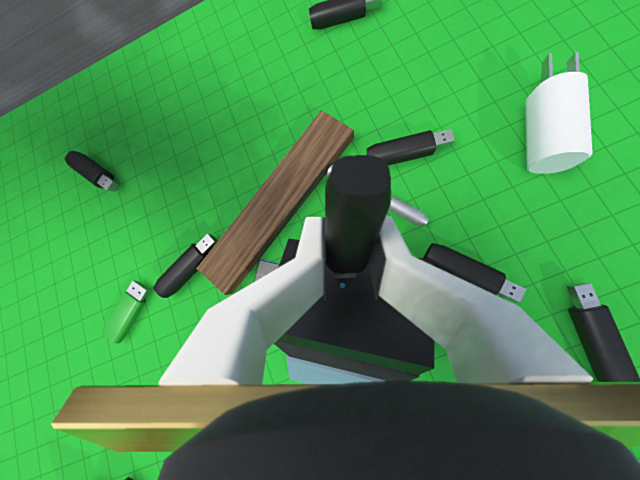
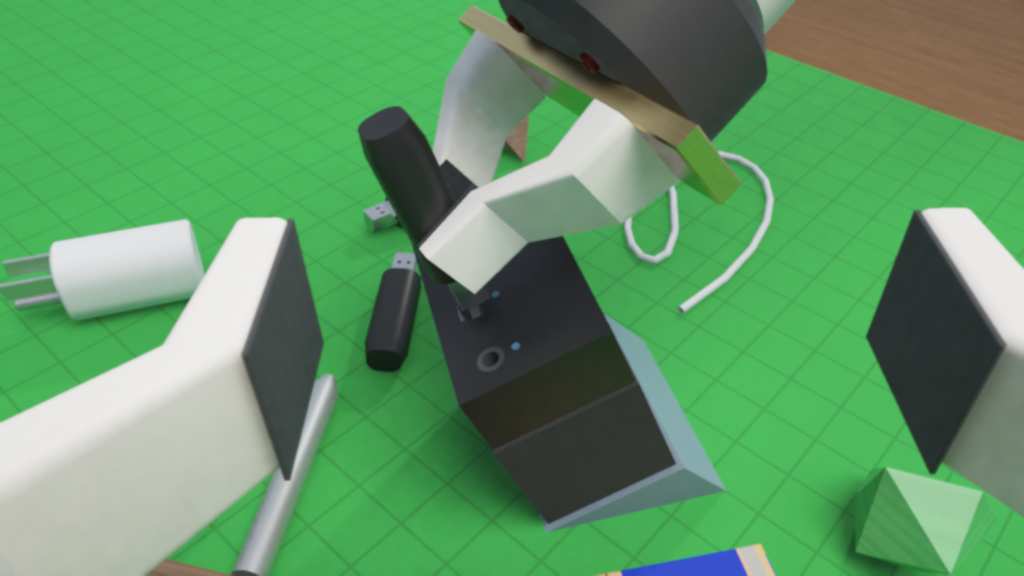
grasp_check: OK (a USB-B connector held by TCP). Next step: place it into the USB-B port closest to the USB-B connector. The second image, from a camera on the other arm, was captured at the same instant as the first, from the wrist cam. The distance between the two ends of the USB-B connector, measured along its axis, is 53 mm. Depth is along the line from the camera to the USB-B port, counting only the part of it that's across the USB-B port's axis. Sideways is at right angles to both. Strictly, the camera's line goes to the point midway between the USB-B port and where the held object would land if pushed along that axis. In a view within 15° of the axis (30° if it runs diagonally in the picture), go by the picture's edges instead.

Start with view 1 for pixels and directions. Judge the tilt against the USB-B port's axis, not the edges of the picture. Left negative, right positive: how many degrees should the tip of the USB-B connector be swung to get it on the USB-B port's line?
4.4°

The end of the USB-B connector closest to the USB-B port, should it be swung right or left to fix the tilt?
It should be swung right.

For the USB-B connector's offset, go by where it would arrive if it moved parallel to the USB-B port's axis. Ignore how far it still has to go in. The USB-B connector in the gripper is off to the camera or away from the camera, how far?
To the camera, 1.1 mm.

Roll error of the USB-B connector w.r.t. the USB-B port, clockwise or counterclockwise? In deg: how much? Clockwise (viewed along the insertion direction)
13.3° counterclockwise

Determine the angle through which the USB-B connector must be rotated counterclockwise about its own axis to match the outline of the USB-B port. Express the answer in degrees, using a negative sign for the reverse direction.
-13.3

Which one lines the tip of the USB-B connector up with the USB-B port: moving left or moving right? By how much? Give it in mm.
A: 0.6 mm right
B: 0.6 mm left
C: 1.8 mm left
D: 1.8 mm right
A

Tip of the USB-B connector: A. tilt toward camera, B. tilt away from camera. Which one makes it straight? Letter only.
A

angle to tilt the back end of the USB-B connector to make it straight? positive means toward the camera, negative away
-4.7°
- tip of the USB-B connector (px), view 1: (344, 269)
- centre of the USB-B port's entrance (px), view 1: (345, 270)
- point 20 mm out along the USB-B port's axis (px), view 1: (345, 243)
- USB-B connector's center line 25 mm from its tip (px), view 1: (349, 238)
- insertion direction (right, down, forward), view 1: [0.09, 0.54, 0.84]
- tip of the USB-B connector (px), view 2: (471, 298)
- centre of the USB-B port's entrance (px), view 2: (472, 306)
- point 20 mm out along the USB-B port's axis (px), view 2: (439, 255)
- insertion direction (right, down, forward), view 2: [0.36, 0.62, 0.70]
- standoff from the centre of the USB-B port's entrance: 3.1 mm
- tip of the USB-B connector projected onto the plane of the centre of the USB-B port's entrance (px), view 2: (476, 305)
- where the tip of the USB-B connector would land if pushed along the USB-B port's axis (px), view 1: (344, 272)

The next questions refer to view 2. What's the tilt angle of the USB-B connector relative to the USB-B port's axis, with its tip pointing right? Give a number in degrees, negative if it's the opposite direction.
-4.6

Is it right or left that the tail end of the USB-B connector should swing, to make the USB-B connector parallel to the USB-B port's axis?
left

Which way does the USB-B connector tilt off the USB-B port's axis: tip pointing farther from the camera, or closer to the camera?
closer
